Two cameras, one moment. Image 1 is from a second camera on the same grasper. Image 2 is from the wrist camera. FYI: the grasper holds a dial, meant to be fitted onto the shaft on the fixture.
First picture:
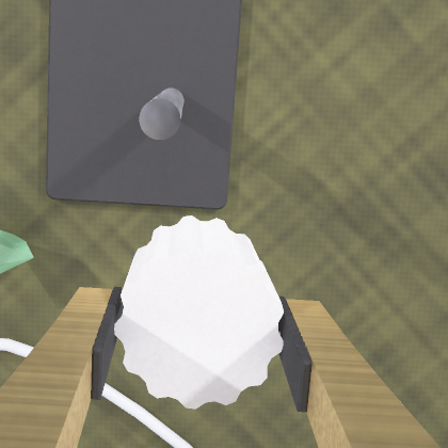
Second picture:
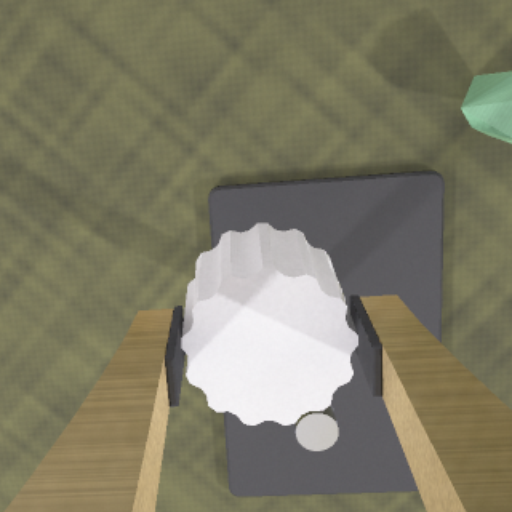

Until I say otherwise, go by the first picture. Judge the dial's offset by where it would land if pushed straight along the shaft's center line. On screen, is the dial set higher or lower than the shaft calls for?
lower
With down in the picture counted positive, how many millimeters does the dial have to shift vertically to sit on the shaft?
-32 mm
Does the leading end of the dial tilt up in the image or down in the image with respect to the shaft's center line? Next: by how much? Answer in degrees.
down, 3°
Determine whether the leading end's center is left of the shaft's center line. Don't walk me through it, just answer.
no
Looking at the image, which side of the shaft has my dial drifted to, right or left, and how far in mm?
Right, 7 mm
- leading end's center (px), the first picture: (197, 282)
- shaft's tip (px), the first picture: (159, 119)
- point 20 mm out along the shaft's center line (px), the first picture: (153, 129)
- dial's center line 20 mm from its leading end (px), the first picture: (199, 322)
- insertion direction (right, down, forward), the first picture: [0.02, -0.17, 0.99]
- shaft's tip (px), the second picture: (317, 432)
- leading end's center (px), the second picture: (262, 295)
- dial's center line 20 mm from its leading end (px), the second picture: (268, 344)
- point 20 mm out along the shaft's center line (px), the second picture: (329, 488)
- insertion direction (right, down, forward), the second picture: [0.08, -0.32, 0.94]
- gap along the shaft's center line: 6 mm
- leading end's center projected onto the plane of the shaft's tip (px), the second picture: (261, 284)
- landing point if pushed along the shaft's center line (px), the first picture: (196, 270)
